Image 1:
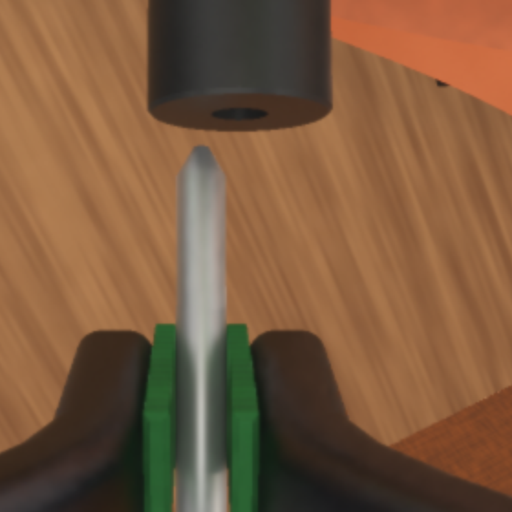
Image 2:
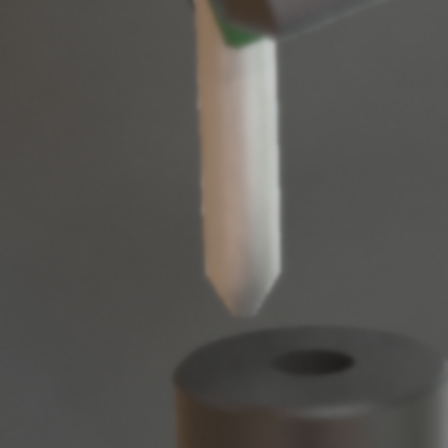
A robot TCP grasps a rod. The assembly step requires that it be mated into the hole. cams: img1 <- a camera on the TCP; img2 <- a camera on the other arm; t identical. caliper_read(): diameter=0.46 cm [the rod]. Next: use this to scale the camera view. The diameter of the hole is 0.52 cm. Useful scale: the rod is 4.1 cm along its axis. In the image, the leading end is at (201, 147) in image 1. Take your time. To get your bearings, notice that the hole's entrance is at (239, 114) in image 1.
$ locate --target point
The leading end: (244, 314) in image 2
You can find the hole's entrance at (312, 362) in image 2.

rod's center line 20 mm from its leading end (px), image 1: (201, 364)
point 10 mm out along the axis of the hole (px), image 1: (240, 224)
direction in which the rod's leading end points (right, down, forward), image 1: [0.00, -0.99, 0.14]
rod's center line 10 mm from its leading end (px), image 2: (239, 154)
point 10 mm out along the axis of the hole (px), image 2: (309, 199)
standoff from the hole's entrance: 2 mm
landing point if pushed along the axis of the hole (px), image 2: (245, 350)
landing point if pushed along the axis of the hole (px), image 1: (201, 122)

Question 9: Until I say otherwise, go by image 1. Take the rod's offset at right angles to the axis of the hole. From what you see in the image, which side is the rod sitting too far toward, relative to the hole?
The left

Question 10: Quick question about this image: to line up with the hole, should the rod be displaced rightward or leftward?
It should be displaced rightward.

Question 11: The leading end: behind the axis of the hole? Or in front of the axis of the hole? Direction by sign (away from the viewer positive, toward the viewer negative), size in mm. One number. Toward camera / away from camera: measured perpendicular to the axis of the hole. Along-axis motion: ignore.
4

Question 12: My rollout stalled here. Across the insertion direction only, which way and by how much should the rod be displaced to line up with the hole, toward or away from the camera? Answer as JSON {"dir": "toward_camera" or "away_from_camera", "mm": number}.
{"dir": "toward_camera", "mm": 4}

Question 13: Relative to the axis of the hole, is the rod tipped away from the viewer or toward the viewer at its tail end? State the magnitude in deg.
0°

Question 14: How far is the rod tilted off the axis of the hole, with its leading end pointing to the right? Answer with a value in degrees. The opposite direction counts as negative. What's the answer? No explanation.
0
